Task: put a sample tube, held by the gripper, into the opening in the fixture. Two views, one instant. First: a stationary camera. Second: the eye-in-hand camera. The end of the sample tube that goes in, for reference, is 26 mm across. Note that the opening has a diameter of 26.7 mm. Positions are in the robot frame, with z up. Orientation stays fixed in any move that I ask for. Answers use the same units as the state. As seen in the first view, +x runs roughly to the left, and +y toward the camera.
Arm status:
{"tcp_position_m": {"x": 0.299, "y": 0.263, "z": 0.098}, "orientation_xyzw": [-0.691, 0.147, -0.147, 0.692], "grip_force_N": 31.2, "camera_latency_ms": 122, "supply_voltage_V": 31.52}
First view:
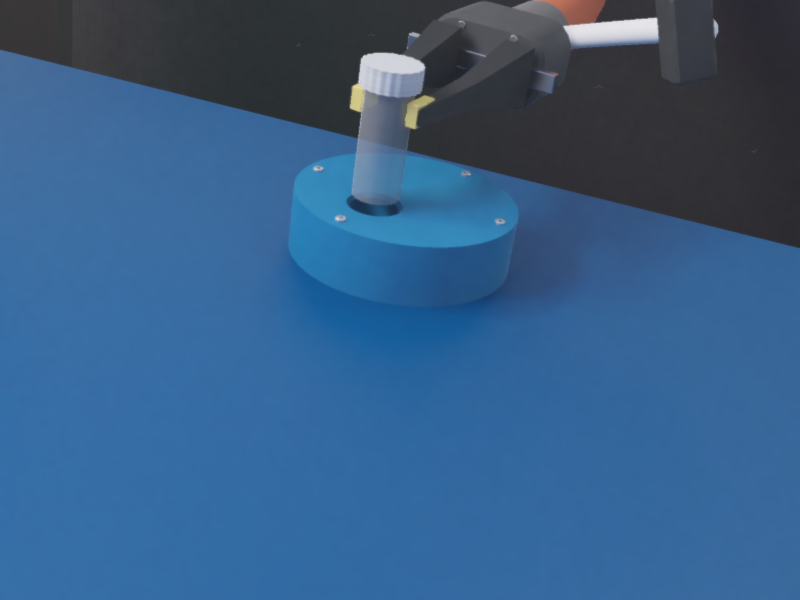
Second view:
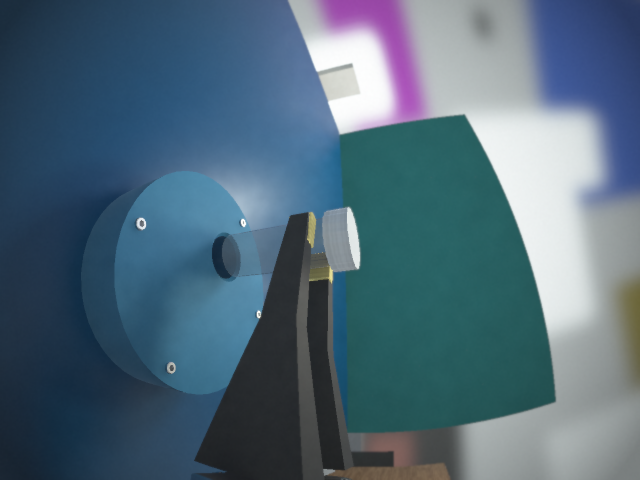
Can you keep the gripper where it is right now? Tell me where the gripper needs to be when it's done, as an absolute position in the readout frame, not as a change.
{"x": 0.299, "y": 0.263, "z": 0.098}
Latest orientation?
[-0.691, 0.147, -0.147, 0.692]
